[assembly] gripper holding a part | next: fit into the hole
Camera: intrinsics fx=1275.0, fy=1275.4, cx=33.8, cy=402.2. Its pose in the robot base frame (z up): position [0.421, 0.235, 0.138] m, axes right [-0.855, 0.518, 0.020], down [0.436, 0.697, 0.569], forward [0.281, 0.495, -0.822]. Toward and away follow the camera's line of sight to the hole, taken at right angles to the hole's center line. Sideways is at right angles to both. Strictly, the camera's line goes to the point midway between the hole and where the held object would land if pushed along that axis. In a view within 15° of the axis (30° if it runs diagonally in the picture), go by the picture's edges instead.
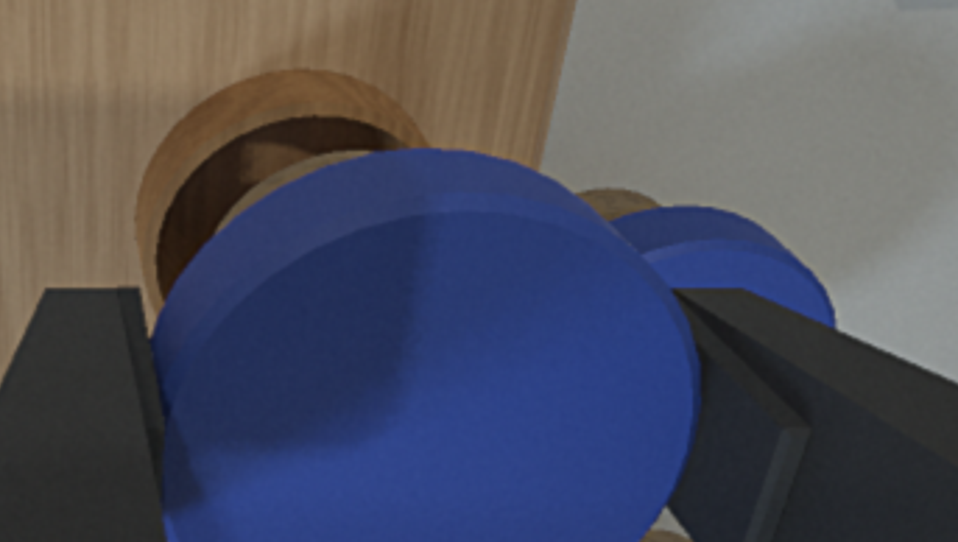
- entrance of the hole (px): (300,252)
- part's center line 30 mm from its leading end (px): (419,448)
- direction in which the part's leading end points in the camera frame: [0.00, -0.50, 0.87]
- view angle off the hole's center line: 30.6°
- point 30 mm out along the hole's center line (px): (365,412)
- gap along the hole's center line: 12.1 mm
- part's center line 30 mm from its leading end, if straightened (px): (422,474)
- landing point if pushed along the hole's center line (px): (315,232)
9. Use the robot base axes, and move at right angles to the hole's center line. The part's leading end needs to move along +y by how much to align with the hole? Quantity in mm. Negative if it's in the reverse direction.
+1.4
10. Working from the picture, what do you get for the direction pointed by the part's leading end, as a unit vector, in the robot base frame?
[0.03, 0.08, -1.00]
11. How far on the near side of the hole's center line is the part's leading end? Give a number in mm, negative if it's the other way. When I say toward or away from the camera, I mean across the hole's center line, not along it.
+1.6
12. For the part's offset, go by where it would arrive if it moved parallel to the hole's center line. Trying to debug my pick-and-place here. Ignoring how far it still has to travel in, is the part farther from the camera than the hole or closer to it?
Closer
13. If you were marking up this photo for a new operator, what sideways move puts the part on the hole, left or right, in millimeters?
Left, 2.3 mm
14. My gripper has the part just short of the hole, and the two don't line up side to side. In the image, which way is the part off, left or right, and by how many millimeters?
Right, 2.3 mm
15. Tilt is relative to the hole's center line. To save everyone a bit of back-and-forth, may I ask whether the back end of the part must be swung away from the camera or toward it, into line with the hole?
Away
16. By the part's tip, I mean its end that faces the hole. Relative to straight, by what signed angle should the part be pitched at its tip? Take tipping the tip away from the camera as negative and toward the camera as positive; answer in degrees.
+4.8°
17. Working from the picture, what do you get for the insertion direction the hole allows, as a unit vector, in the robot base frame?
[0.00, 0.00, -1.00]
